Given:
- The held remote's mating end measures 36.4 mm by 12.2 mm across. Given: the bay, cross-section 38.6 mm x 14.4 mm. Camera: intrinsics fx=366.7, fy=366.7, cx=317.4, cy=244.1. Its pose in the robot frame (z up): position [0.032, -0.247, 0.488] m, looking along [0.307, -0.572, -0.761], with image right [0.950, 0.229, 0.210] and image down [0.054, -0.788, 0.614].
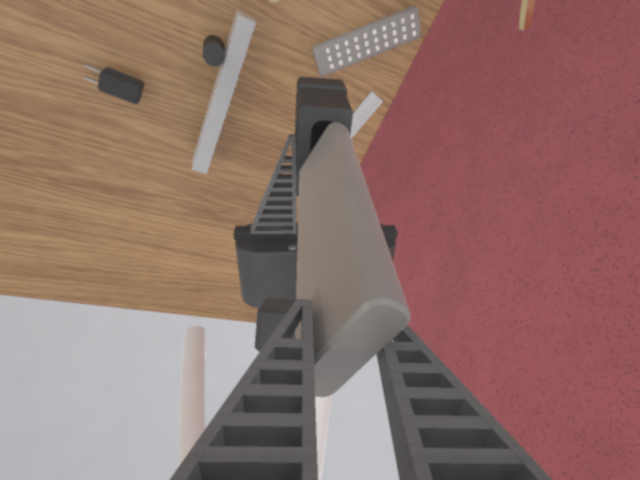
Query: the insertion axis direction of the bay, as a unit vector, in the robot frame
[0.17, 0.00, -0.99]
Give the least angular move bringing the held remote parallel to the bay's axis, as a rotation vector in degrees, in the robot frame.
[3, 1, 0]
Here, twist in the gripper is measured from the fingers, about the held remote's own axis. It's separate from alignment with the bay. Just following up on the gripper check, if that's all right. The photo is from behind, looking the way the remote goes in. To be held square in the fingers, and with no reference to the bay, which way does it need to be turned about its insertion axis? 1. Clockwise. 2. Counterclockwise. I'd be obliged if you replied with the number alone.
2
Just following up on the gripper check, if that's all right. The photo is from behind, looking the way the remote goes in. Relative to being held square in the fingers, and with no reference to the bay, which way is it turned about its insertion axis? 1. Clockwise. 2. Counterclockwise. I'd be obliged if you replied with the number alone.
1
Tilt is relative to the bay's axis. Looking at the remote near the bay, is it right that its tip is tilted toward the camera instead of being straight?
No
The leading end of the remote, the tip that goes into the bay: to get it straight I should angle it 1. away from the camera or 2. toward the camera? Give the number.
2
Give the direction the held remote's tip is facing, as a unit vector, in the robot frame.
[0.19, -0.04, -0.98]
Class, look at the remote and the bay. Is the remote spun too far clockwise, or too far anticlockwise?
clockwise
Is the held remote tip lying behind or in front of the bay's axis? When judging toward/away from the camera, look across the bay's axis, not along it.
In front
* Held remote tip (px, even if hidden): [323, 153]
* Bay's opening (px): [322, 156]
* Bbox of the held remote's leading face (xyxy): [302, 124, 346, 180]
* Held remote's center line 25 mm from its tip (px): [325, 172]
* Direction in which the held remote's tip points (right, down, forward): [-0.03, -0.56, 0.83]
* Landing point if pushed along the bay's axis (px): [323, 152]
